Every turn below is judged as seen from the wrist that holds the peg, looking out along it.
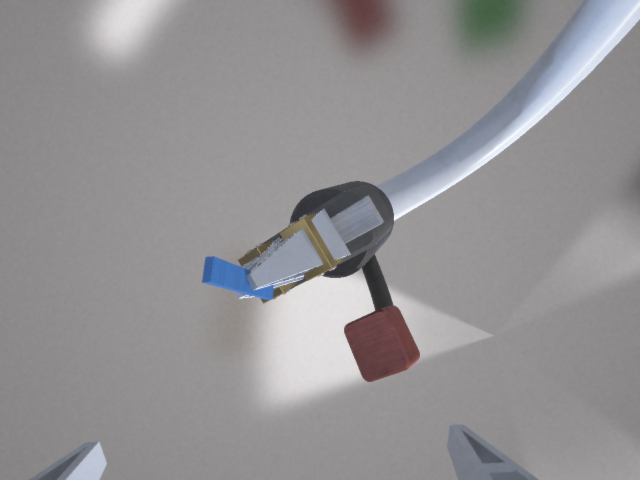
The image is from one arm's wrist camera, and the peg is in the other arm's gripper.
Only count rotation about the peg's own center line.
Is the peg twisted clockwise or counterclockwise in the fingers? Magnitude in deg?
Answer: 18° counterclockwise

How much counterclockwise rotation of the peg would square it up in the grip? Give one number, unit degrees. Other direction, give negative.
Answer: -18
